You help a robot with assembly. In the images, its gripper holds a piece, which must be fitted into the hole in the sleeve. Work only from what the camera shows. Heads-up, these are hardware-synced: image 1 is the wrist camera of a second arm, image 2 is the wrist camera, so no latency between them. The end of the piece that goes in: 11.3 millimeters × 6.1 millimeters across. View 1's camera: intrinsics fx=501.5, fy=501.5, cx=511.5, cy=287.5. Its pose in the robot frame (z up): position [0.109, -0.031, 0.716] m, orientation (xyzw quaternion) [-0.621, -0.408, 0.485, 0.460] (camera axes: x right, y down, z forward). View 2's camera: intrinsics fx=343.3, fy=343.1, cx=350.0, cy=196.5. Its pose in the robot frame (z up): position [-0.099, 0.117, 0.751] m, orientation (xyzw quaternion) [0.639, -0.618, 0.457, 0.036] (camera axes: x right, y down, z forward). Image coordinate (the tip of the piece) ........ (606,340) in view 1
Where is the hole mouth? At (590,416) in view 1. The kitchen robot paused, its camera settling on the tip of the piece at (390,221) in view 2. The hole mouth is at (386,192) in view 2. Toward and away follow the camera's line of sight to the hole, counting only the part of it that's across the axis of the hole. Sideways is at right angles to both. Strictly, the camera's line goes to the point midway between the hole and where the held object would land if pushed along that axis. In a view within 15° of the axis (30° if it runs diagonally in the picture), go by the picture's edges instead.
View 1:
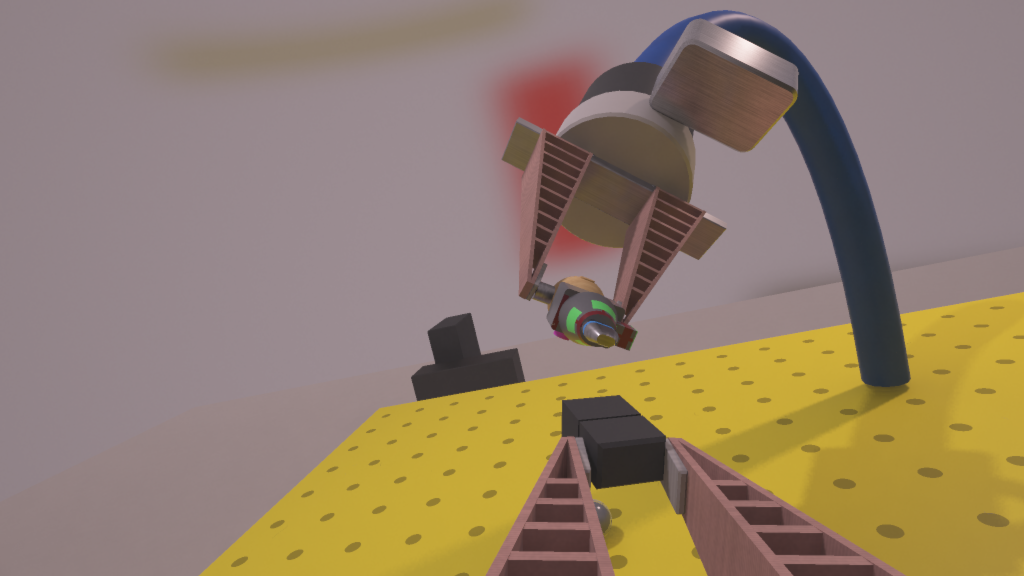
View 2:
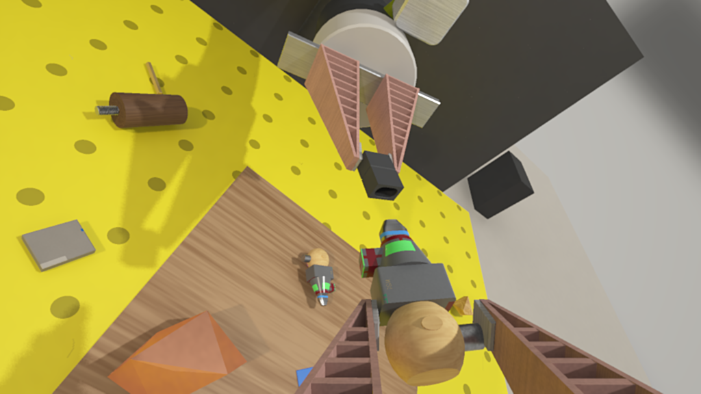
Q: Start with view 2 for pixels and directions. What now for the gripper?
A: Swing the piece's back end 5 degrees to the right and 7 degrees further from the camera, pivoting on its tip. Roll it 21 degrees clockwise, as seen from its back end. Shift the piece 0.32 cm to the right and 1.90 cm further from the camera. Then slide it straight in.

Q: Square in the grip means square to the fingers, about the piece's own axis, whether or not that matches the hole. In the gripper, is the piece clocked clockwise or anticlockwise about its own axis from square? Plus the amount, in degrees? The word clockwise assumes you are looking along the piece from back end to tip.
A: 6 degrees clockwise

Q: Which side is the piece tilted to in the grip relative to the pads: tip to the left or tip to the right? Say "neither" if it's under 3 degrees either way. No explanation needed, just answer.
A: Left
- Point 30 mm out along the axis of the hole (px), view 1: (554,376)
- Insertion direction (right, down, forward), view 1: [0.22, 0.17, -0.96]
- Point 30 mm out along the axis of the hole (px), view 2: (408,244)
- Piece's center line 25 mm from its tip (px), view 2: (405,277)
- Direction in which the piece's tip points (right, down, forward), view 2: [-0.13, -0.71, 0.69]
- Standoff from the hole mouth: 2.74 cm
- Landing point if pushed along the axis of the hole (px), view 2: (370,172)
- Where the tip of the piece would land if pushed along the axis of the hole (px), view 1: (648,369)

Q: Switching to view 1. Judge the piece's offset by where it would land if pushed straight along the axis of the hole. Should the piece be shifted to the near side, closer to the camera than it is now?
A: Yes

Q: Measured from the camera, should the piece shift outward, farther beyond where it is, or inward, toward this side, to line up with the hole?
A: Inward
